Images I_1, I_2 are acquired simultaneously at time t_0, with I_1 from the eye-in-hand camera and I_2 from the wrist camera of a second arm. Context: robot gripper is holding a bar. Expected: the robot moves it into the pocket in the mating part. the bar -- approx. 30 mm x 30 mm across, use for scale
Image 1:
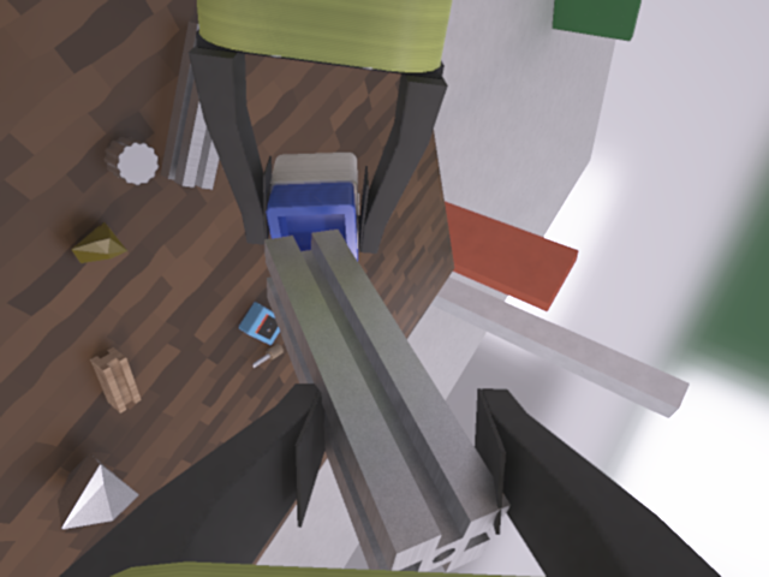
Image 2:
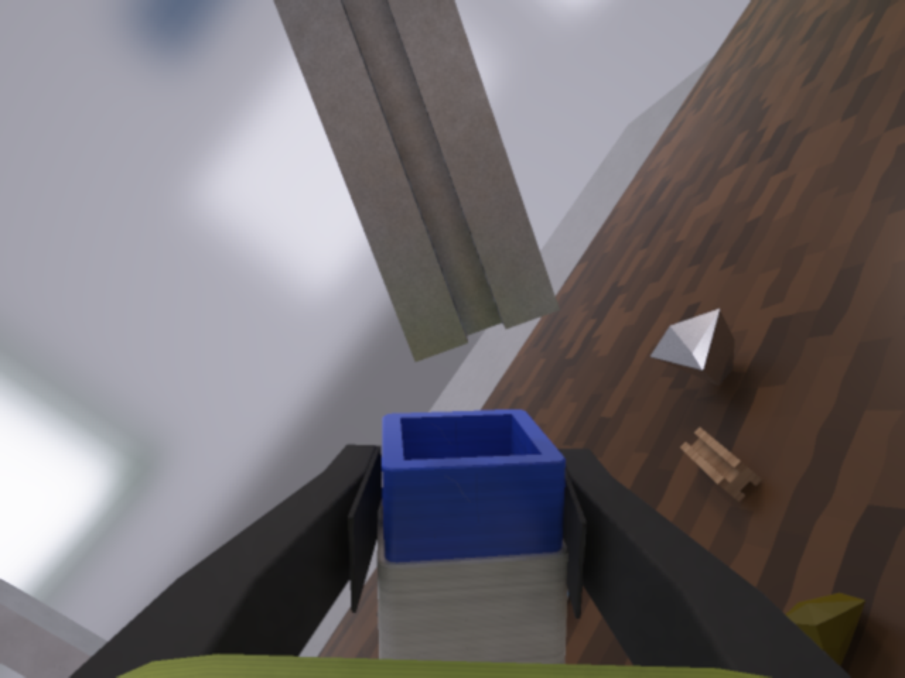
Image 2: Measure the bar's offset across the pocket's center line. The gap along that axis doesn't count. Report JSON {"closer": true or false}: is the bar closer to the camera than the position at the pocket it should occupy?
{"closer": true}
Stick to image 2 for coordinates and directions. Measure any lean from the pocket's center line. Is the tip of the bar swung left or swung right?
It's swung right.
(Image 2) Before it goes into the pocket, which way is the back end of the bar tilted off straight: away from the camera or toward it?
The back end is tilted 1.5° toward the camera.
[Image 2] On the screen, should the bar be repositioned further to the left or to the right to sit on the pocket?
It should be repositioned further to the left.
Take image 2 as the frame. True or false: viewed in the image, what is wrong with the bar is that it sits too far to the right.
True
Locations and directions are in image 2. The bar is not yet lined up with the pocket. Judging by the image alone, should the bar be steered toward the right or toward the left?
Toward the left
